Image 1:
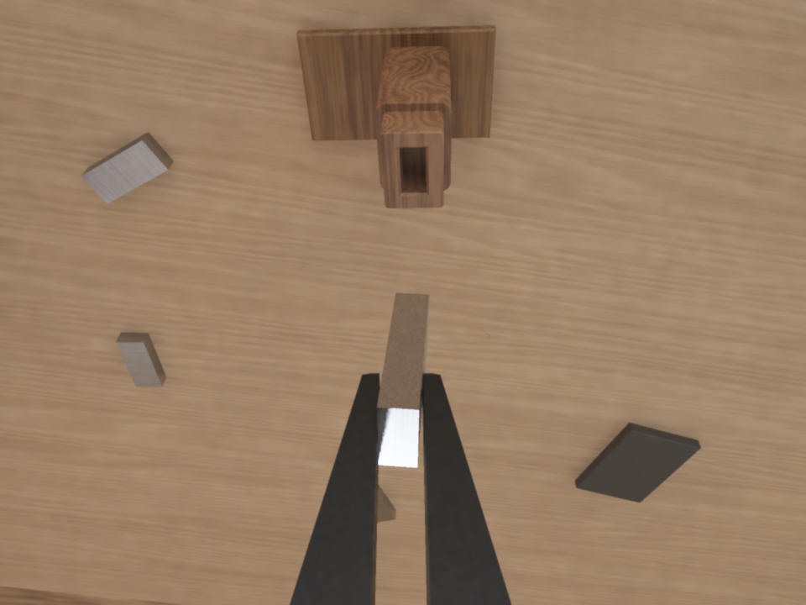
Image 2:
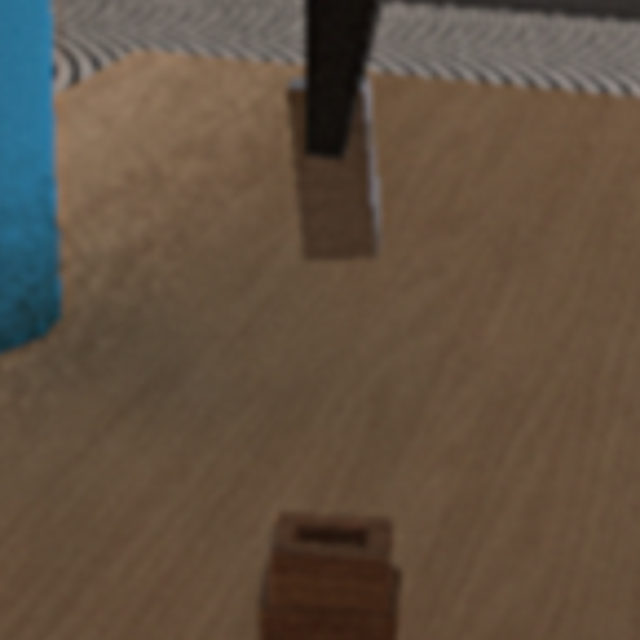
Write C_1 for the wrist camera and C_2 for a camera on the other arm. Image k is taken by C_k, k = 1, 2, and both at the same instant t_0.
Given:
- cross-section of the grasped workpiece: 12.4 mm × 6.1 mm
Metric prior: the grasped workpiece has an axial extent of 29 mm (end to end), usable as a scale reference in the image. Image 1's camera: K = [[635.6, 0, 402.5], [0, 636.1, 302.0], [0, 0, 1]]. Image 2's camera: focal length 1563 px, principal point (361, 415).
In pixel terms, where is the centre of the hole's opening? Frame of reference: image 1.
(413, 172)
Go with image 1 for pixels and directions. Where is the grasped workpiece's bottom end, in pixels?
(411, 320)
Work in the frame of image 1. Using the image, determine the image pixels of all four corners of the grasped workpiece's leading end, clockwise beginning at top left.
(395, 292), (429, 294), (427, 347), (395, 345)
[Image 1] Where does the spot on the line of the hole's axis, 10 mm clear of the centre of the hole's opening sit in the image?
(412, 193)
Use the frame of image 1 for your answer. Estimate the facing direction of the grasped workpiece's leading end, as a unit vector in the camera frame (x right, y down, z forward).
[0.08, -0.58, 0.81]
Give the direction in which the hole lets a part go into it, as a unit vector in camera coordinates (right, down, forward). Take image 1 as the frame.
[0.04, -0.66, 0.75]
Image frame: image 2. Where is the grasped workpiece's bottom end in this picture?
(342, 252)
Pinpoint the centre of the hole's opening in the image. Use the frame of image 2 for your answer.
(332, 533)
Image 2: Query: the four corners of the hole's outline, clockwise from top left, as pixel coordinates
(298, 522), (368, 526), (366, 544), (295, 540)
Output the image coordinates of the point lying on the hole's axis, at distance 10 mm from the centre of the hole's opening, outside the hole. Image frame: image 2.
(333, 485)
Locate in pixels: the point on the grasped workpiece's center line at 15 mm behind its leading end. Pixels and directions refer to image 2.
(335, 166)
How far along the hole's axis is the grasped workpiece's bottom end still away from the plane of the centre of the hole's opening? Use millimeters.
53.4 mm
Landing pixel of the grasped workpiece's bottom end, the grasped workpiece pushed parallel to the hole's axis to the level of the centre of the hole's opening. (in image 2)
(335, 530)
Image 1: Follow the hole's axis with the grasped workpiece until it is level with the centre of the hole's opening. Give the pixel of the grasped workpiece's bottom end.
(418, 173)
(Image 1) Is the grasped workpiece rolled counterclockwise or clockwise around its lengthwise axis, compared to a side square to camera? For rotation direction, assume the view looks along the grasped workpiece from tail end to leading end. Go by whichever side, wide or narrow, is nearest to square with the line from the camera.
Counterclockwise
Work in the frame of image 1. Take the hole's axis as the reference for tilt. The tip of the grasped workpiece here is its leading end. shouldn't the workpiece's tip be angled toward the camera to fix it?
yes
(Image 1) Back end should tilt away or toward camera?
away
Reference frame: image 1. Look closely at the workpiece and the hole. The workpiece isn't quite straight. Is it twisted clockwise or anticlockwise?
clockwise
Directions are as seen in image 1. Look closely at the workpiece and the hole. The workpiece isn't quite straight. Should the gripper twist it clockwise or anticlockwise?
anticlockwise
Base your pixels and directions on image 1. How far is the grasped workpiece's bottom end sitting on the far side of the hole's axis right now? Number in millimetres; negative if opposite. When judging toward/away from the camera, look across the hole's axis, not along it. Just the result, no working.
0.3
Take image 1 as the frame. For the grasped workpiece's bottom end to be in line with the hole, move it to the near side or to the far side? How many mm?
Near side, 0.3 mm
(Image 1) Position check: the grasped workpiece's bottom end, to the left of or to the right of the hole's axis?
Right
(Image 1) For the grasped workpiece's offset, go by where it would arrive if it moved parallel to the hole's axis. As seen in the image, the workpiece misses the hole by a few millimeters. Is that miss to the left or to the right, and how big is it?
To the right, 1.2 mm
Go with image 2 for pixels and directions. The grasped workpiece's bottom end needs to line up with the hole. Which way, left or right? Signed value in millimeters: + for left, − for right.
0.5
